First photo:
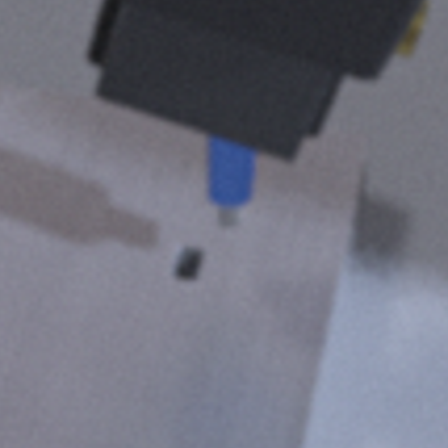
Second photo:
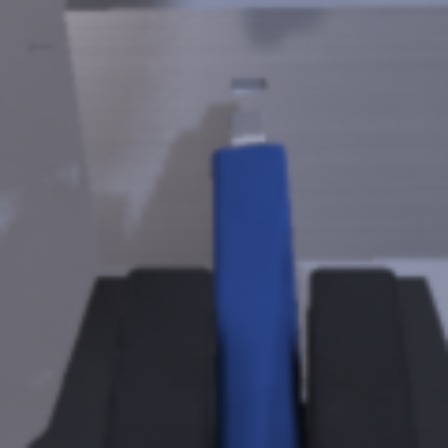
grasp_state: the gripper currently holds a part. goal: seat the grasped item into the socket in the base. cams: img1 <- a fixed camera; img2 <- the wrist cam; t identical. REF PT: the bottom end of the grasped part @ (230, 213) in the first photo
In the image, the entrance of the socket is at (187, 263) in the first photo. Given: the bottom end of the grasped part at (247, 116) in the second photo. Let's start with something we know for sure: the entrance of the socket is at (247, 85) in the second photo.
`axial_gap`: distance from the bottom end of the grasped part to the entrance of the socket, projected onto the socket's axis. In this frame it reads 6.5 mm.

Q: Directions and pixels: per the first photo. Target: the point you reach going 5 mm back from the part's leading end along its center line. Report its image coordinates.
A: (231, 171)

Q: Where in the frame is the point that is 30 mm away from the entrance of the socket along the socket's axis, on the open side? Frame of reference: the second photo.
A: (251, 360)

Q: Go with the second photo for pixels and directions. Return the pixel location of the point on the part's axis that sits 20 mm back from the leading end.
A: (256, 305)

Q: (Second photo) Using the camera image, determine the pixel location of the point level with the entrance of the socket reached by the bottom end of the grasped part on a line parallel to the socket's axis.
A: (246, 66)

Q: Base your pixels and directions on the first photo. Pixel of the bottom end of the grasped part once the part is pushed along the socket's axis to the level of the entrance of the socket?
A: (227, 267)

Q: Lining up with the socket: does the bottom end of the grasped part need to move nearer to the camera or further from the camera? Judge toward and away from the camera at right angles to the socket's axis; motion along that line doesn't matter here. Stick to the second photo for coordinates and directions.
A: Further

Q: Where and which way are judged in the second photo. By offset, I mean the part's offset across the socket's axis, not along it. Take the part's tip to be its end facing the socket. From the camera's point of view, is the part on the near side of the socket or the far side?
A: The near side.

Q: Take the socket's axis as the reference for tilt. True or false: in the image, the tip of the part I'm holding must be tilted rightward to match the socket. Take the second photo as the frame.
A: True

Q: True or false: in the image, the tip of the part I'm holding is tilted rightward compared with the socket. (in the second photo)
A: False

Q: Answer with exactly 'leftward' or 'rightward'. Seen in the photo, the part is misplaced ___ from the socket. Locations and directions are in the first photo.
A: rightward

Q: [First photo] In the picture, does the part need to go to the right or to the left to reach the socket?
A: It needs to go to the left.
